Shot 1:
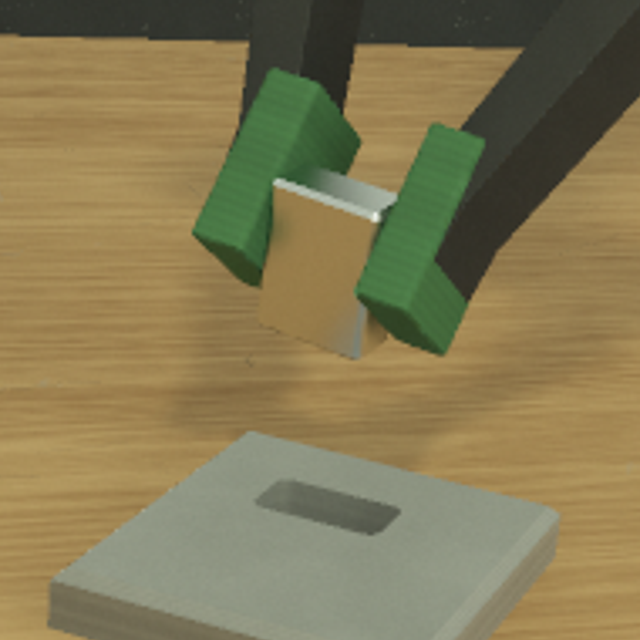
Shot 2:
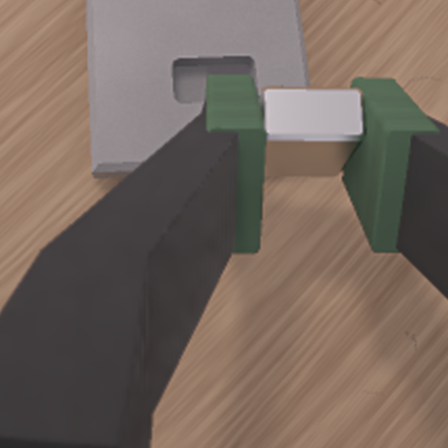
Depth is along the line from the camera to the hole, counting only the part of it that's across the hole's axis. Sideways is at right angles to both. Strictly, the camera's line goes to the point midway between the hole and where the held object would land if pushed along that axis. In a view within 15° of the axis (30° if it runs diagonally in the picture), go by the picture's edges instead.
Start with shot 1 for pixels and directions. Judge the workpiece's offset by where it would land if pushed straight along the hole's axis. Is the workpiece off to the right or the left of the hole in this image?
The left
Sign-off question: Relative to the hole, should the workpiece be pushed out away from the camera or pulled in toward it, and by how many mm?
In toward the camera, 28.5 mm
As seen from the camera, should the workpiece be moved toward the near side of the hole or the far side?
near
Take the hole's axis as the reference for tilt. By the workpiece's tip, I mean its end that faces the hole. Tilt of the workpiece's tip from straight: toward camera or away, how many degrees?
Away, 7°
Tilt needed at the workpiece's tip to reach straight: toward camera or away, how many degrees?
Toward, 7°
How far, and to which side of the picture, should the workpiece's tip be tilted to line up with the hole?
2° to the right
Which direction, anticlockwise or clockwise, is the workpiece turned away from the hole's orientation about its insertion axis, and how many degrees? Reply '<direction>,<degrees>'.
clockwise,6
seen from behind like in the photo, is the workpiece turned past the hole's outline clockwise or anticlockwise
clockwise
